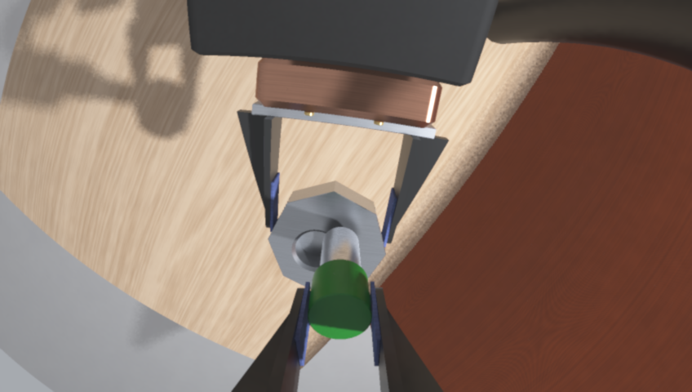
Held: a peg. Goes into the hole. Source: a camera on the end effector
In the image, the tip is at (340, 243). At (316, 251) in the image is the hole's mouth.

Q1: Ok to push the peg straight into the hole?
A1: Not yet. Shift the peg 13 mm to the left and 12 mm further from the camera. Then slide it straight in.
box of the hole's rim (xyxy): [295, 232, 337, 269]
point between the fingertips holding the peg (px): (340, 295)
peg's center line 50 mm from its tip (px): (340, 301)
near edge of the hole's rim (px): (318, 233)
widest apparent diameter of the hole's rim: 43 px
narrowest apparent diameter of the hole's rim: 36 px
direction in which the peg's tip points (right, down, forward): [-0.02, -0.32, 0.95]
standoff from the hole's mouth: 7 mm
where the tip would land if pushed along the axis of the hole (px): (341, 236)
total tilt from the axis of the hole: 1°
